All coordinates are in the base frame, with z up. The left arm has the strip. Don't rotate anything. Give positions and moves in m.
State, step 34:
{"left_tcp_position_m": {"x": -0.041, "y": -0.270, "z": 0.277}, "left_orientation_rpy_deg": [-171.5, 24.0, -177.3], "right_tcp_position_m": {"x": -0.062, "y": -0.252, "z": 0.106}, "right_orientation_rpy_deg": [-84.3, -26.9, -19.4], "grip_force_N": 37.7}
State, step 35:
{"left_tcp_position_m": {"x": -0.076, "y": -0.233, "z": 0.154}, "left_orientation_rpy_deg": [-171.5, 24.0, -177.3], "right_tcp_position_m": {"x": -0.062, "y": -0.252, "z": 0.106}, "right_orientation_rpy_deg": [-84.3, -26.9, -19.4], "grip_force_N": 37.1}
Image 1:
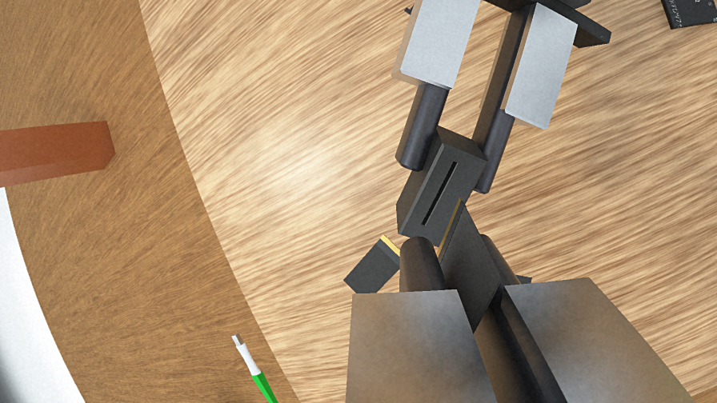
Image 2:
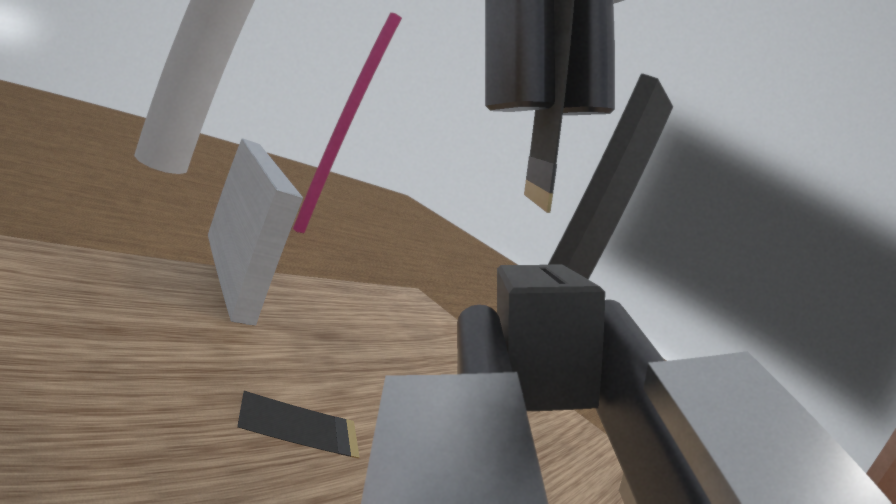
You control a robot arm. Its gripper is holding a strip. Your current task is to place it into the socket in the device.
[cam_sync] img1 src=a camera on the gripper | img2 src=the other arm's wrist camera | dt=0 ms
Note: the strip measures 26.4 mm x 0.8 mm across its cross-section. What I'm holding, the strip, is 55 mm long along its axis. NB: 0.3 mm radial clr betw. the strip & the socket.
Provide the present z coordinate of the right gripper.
0.106
